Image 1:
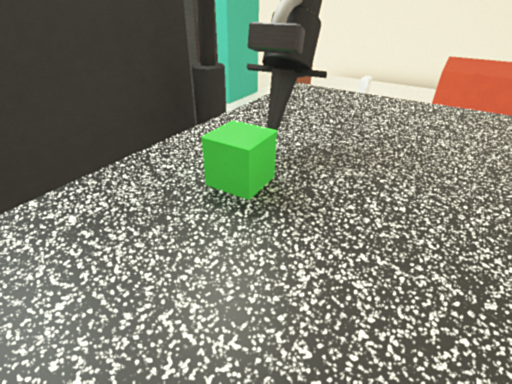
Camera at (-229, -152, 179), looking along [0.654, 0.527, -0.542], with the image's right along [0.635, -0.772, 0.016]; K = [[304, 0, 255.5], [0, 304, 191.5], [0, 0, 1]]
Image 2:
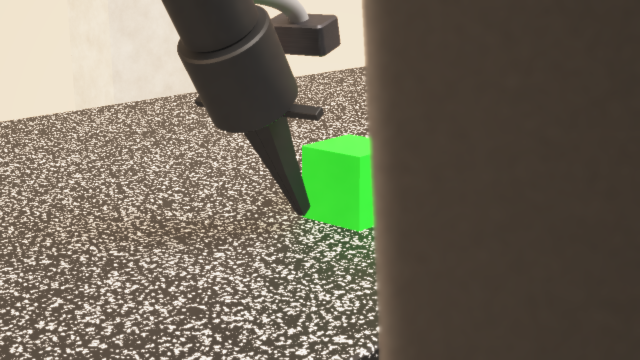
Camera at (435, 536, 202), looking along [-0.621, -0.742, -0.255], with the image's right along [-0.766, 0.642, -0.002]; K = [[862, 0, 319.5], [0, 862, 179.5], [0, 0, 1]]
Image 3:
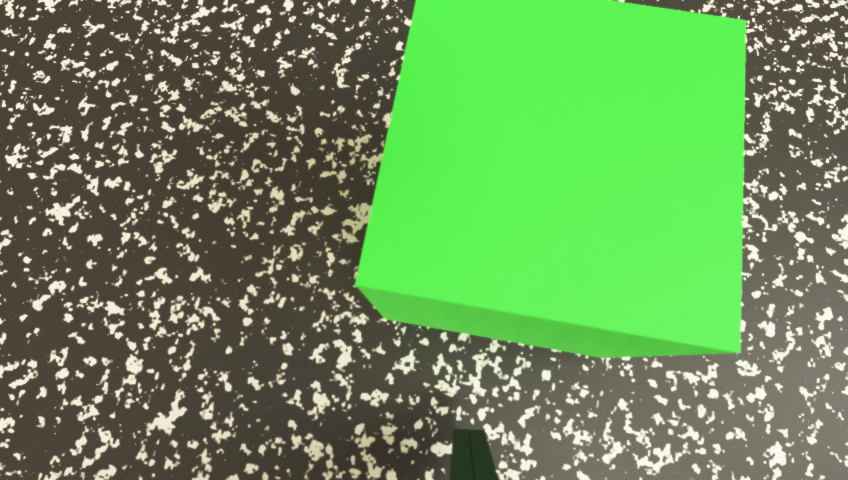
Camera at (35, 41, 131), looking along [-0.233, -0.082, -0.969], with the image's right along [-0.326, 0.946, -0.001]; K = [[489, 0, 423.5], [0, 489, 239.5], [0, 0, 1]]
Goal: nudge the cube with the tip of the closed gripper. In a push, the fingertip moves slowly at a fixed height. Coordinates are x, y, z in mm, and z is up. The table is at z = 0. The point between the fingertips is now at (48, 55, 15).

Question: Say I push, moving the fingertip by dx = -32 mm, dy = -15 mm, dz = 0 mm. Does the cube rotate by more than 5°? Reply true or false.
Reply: true

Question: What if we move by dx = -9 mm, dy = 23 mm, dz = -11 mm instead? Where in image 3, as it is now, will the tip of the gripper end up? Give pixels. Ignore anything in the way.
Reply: (565, 433)
